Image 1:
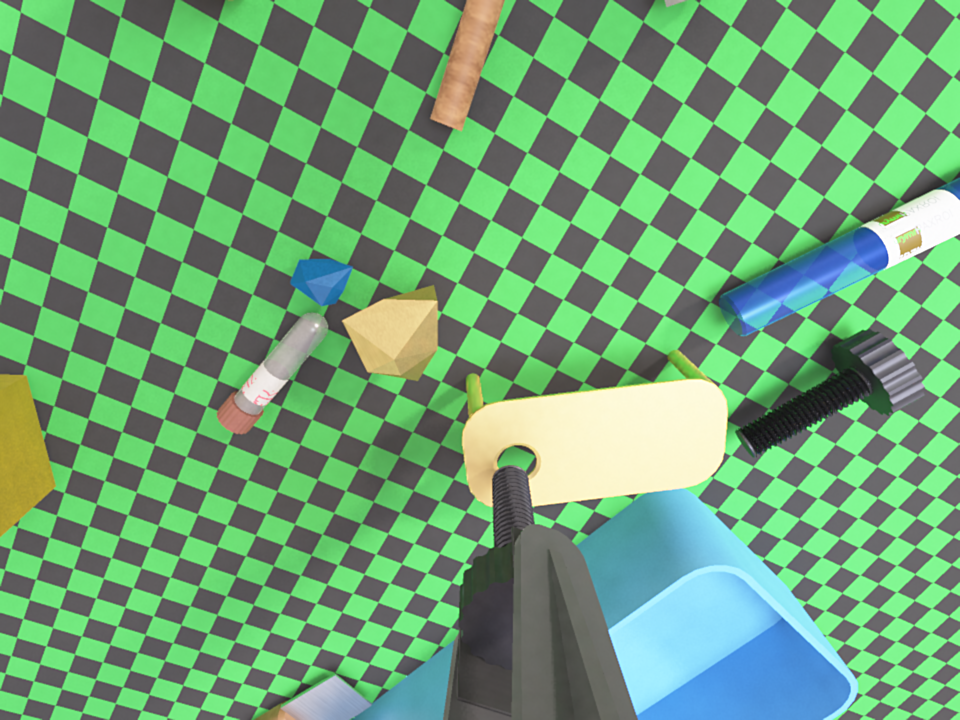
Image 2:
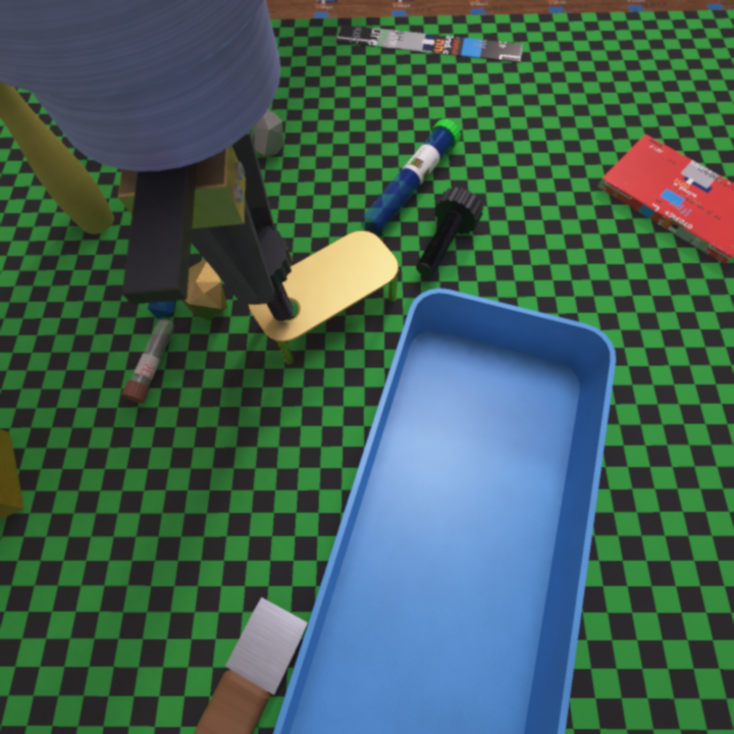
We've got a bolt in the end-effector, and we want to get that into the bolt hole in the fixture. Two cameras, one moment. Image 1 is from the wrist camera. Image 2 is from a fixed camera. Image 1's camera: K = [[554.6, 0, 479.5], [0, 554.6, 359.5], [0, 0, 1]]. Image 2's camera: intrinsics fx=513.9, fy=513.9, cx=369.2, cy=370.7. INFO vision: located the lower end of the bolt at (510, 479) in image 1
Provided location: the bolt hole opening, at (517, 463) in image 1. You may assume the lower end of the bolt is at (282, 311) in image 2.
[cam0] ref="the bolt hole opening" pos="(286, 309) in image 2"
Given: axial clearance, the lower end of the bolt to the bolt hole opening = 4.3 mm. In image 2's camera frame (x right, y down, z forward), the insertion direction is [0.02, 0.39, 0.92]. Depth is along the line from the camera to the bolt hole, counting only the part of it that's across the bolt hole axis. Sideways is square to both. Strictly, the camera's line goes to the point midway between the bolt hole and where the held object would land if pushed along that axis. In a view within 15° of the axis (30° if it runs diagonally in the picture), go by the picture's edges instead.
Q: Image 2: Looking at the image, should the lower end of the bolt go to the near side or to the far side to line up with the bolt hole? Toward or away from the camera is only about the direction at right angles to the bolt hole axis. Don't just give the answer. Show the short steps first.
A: Image 2: leading end at (282, 311), bolt hole at (286, 309)
Image 1: leading end at (510, 479), bolt hole at (517, 463)
Let g be the gap along the axis, d the offset away from image 2's camera, and s the offset to the right in image 2
s ≈ -2.2 mm
In image 2 it looks -0.7 mm out along the axis: 0.52 g + 0.85 d + 0.01 s = -0.7
In image 1 it looks 4.4 mm out along the axis: 0.56 g - 0.78 d + 0.29 s = 4.4
Solving: g = 4.3 mm, d = -3.4 mm
Answer: Far side

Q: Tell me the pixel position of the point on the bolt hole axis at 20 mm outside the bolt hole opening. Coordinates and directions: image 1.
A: (525, 502)

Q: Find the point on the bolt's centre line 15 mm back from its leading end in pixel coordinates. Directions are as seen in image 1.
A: (512, 510)

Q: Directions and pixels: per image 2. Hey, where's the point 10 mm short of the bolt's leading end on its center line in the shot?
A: (278, 302)

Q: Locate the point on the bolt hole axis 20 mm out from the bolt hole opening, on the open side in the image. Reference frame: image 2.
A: (279, 289)

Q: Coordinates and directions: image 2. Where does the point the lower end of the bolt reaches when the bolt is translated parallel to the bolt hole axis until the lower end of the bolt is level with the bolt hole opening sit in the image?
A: (284, 315)

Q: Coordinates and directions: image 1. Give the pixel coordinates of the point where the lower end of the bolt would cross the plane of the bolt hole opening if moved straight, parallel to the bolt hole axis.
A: (508, 471)
